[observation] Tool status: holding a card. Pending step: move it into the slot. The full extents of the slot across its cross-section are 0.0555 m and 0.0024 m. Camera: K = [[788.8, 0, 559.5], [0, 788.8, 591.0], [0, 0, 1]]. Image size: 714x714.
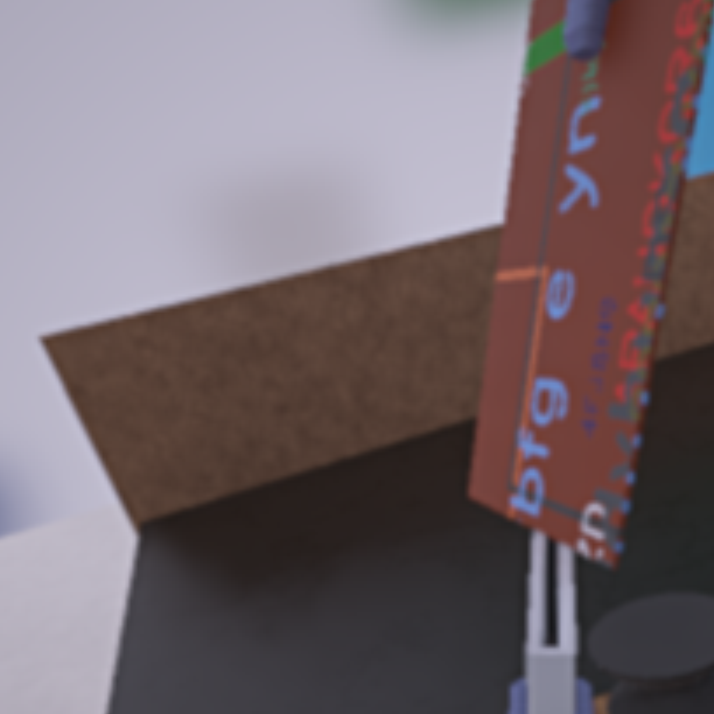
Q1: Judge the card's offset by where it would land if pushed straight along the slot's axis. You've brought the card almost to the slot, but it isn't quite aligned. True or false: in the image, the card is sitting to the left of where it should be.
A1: True
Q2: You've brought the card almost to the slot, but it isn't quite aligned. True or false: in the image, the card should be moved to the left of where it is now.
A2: False
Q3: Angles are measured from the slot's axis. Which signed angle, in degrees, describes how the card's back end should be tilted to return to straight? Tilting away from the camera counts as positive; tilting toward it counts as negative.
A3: -15.6°
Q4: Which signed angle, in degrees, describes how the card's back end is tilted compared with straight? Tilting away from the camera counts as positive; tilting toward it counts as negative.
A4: +15.6°
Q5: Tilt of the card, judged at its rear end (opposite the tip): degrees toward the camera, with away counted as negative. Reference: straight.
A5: -15.6°
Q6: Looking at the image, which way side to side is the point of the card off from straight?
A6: Left
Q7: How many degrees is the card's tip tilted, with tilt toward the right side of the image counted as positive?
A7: -8.7°
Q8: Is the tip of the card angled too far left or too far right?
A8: Too far left
